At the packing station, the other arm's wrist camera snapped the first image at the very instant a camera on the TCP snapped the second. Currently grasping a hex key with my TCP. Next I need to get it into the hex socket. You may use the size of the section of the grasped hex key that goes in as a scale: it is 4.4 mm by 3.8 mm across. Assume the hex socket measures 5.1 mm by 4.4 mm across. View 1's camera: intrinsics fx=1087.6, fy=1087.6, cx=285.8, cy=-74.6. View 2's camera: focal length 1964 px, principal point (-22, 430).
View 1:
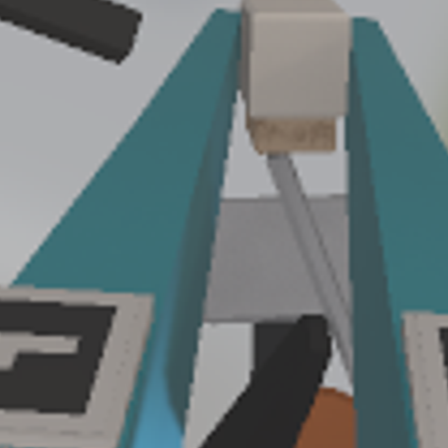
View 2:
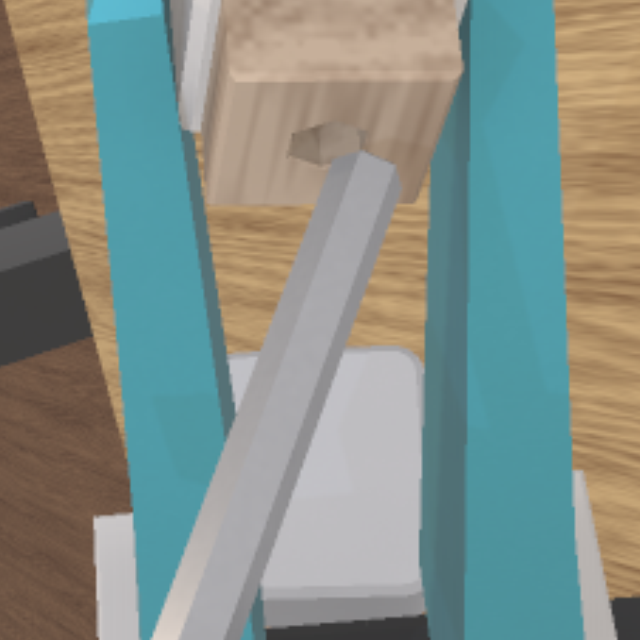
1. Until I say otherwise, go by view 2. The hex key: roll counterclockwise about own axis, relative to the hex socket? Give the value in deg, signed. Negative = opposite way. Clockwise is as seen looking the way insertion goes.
21

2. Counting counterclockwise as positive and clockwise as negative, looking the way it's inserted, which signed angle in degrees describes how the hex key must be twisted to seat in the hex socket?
-21°

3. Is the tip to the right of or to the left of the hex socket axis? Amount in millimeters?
2.2 mm right

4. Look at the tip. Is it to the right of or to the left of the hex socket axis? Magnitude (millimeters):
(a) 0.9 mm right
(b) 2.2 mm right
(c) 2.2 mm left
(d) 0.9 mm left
b

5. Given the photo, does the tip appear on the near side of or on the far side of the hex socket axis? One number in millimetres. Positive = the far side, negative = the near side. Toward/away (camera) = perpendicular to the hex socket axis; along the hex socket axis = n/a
-1.1

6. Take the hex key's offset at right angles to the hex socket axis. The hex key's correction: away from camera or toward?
Away from the camera.

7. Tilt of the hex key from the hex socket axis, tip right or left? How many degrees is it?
21° right
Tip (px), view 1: (276, 153)
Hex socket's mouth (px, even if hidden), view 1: (289, 140)
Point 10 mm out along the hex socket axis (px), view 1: (287, 196)
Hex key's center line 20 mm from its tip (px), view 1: (314, 254)
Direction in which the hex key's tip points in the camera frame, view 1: [-0.34, -0.93, -0.16]
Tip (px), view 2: (368, 170)
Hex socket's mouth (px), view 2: (328, 145)
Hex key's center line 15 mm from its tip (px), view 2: (290, 383)
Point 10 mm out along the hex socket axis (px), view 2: (342, 290)
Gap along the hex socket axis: 2.7 mm
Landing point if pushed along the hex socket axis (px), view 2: (364, 131)
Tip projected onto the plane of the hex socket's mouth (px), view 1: (276, 137)

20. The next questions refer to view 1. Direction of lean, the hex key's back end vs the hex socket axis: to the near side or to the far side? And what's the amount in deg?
3° to the far side
